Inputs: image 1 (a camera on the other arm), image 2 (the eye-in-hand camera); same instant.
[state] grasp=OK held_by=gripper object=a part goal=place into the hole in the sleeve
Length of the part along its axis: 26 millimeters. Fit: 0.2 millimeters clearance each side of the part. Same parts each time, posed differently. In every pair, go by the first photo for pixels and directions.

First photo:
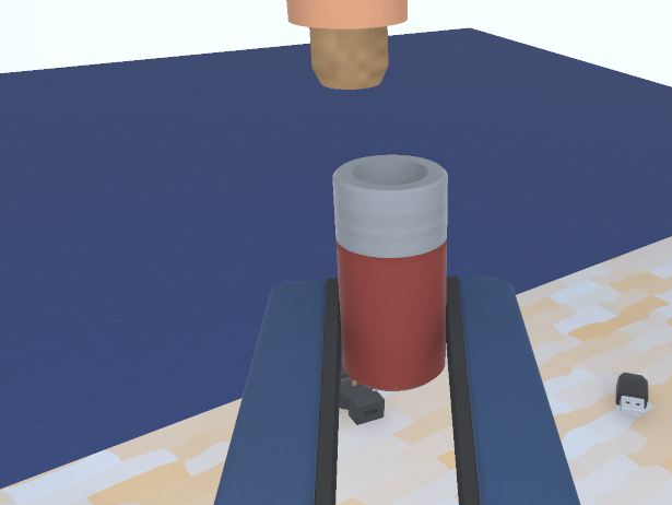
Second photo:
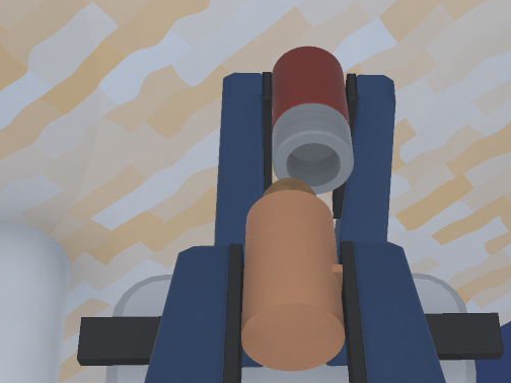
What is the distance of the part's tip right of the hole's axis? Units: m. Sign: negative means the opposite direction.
-0.0037

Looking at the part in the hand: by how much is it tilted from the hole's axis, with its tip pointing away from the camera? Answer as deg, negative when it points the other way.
-1
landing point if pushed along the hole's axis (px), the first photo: (354, 166)
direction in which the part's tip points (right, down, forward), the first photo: [0.00, 0.88, 0.47]

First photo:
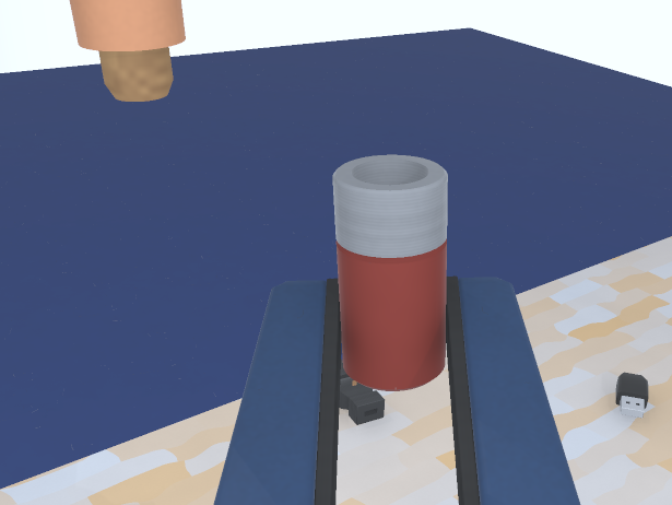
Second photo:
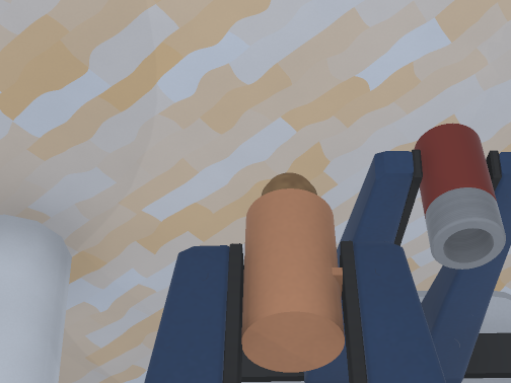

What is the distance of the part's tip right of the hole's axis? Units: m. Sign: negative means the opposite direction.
-0.0262

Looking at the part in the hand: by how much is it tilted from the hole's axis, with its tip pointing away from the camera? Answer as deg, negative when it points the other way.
0
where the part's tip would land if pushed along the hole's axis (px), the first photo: (147, 130)
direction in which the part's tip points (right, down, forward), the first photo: [-0.01, 0.87, 0.49]

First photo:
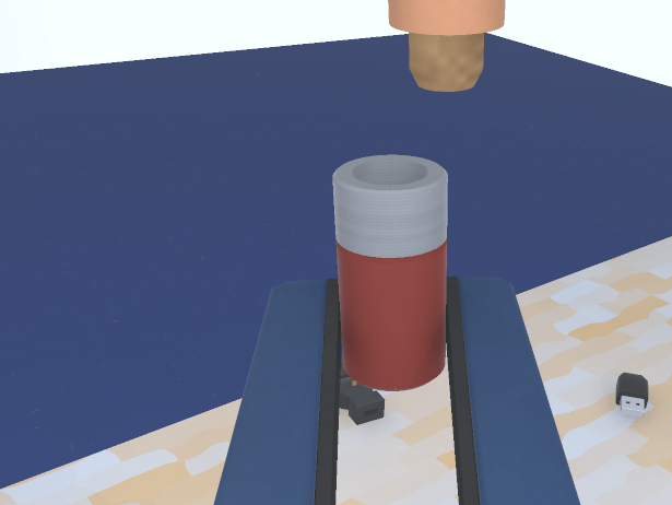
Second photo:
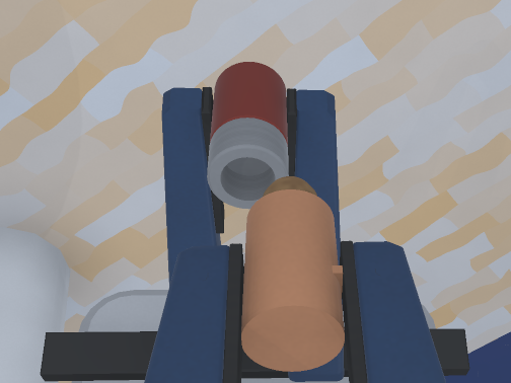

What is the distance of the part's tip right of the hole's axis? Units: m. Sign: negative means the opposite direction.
0.0059

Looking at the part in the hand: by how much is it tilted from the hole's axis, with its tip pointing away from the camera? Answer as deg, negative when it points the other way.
1
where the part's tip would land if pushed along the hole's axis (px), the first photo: (445, 158)
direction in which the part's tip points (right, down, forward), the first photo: [0.00, 0.86, 0.51]
